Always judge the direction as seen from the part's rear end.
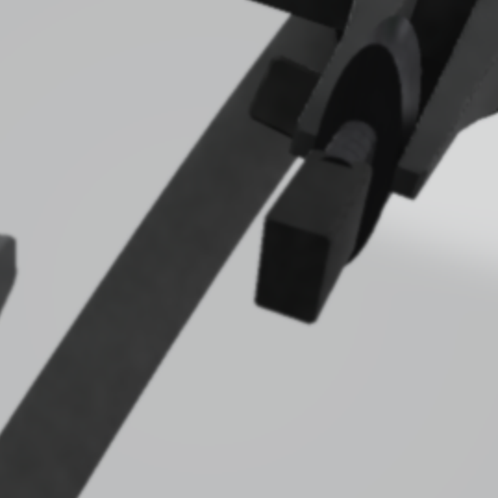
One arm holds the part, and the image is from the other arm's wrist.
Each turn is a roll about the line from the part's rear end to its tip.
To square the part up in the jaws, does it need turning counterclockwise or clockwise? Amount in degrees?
6° counterclockwise

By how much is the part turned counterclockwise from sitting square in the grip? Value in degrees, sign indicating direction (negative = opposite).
-6
